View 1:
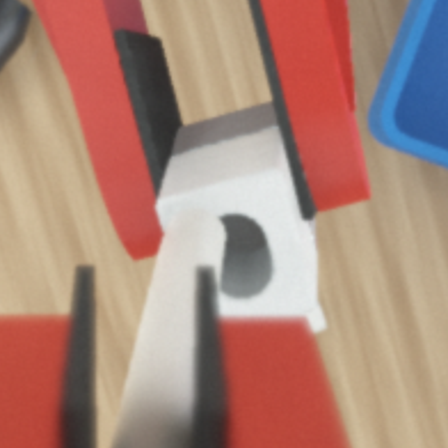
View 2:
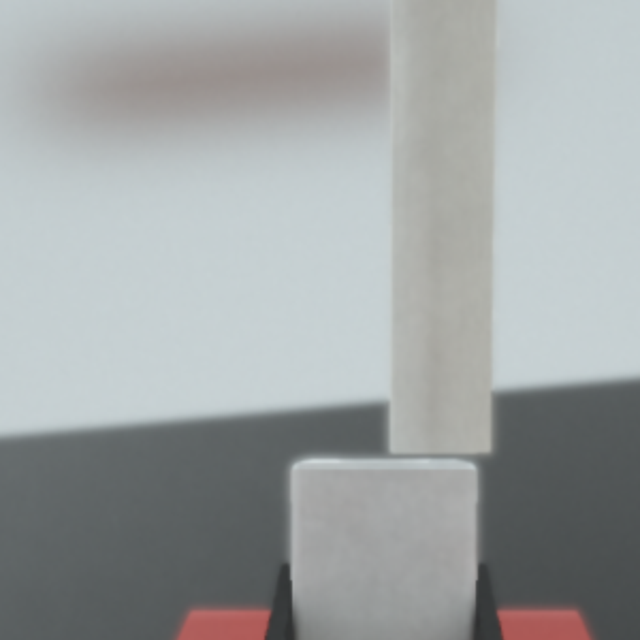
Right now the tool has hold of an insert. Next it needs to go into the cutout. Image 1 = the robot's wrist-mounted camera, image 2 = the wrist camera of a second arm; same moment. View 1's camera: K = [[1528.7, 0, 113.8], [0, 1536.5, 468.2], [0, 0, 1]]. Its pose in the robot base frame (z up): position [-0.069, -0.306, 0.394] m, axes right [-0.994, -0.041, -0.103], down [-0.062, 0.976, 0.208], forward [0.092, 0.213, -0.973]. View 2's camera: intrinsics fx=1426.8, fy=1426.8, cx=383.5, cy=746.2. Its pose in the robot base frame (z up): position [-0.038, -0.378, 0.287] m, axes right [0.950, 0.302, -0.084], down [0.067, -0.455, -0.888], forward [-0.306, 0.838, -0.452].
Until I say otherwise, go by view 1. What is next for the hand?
Roll the insert 33.0 degrees counterclockwise, as seen from its tail end. Move the insert 4.0 mm right. Then slide it straight in.
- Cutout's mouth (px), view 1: [237, 257]
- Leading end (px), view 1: [191, 248]
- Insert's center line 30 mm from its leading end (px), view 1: [162, 398]
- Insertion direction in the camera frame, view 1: [0.11, -0.46, 0.88]
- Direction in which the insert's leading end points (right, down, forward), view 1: [0.11, -0.46, 0.88]
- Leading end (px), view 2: [441, 453]
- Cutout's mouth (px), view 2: [383, 460]
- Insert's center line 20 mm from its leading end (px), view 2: [444, 99]
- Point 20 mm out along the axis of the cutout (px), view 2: [383, 115]
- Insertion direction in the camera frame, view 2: [0.00, 0.98, 0.21]
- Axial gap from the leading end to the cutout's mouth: 0.5 mm
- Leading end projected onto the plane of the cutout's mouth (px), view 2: [440, 461]
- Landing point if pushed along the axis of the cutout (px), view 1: [191, 246]
